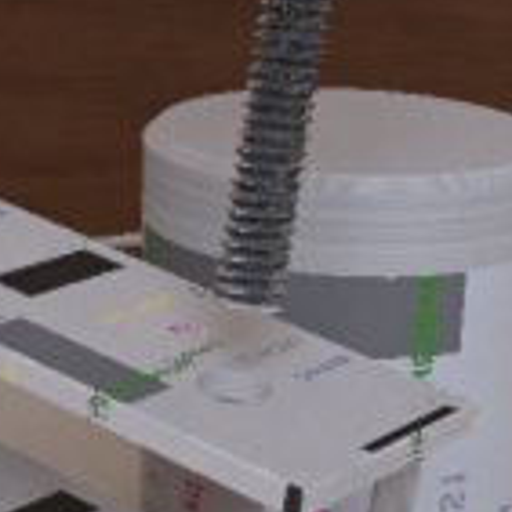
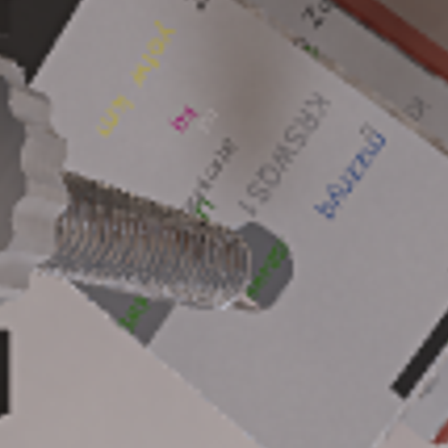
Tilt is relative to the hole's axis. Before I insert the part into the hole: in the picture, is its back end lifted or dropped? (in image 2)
Lifted
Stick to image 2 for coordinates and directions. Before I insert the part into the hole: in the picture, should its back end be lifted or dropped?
Dropped
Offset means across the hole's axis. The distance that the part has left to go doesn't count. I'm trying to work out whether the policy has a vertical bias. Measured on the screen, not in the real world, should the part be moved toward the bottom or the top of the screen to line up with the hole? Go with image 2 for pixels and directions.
Bottom
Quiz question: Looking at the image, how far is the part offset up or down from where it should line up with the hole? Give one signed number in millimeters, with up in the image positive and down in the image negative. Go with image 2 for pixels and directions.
+0.7 mm
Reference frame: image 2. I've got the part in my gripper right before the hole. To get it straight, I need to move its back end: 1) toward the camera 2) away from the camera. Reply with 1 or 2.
2
